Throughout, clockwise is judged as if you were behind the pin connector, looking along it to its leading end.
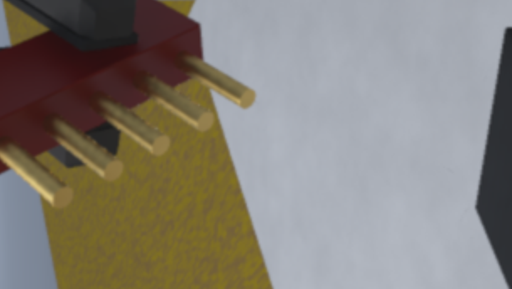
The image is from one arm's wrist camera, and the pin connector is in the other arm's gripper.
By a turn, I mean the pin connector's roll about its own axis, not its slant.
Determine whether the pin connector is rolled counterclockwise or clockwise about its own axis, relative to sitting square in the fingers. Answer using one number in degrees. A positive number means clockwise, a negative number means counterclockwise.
16
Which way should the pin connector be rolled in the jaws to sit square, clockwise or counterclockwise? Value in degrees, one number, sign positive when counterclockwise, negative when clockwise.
16
